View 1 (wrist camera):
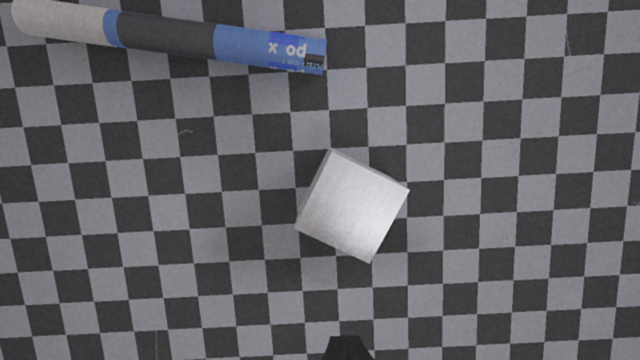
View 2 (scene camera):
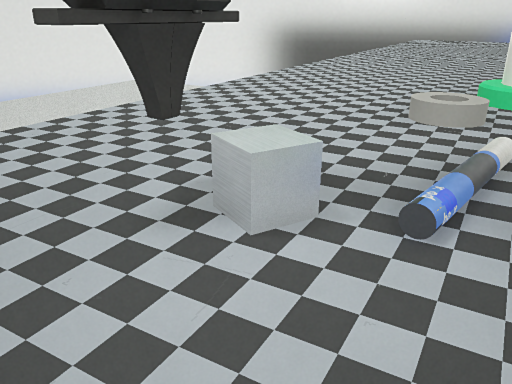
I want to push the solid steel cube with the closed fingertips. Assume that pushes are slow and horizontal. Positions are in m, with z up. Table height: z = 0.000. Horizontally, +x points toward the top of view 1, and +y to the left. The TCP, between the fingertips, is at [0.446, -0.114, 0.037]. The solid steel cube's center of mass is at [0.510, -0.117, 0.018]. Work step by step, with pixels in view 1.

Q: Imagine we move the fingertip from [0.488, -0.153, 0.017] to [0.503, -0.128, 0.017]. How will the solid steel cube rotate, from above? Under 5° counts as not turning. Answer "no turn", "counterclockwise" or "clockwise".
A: Center of mass: [347, 199]
Path: [420, 241] to [370, 213]
The line of the push goes through the center of mass.
That leaves almost no lever to turn it.
Answer: no turn
